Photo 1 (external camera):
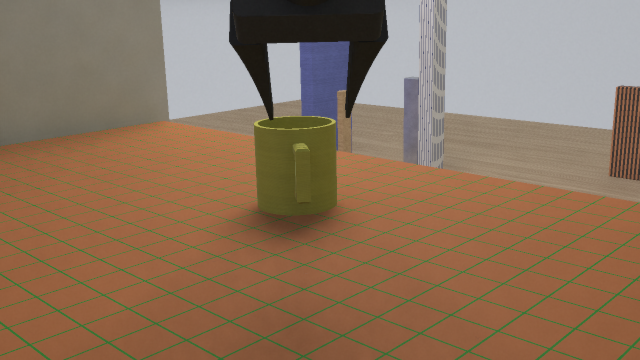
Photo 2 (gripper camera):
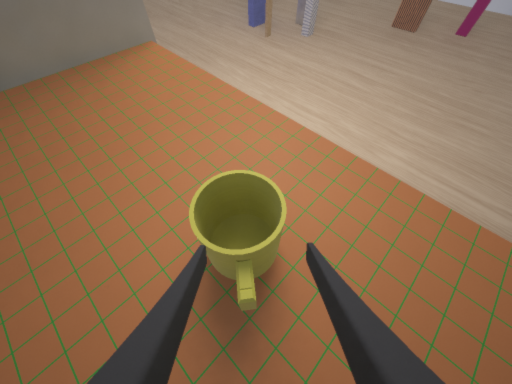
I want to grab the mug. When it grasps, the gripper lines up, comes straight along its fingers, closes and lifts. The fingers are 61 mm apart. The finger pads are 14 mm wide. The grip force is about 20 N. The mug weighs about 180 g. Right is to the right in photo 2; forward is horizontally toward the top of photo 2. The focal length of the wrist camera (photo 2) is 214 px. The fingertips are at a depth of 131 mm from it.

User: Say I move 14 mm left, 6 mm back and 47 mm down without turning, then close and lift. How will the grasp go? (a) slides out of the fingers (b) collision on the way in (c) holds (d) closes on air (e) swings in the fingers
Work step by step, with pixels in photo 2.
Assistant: Open fingertips: (198, 281) and (277, 279)
Their height above the table: 44 mm
Way in: clear.
The fingers overlap it by 26 mm from their tips.
Width at the pads: 11 mm
Once gripped, the pads press on it head-on.
Weight: about 180 g
Center of mass: (241, 236)
The pads can hold that.
Answer: c

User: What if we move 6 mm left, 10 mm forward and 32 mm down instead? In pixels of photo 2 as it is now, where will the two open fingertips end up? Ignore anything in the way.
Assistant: (208, 254) and (288, 252)

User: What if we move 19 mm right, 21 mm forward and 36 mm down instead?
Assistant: (241, 242) and (317, 240)

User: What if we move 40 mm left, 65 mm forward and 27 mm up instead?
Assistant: (151, 145) and (242, 143)

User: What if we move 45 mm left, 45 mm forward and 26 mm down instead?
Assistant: (165, 209) and (238, 208)

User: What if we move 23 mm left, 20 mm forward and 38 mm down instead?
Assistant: (190, 244) and (265, 243)

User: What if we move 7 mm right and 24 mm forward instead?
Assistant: (222, 218) and (312, 216)

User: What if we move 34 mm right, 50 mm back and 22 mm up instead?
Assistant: (265, 361) and (419, 356)

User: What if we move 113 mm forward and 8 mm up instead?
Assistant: (221, 122) and (291, 121)
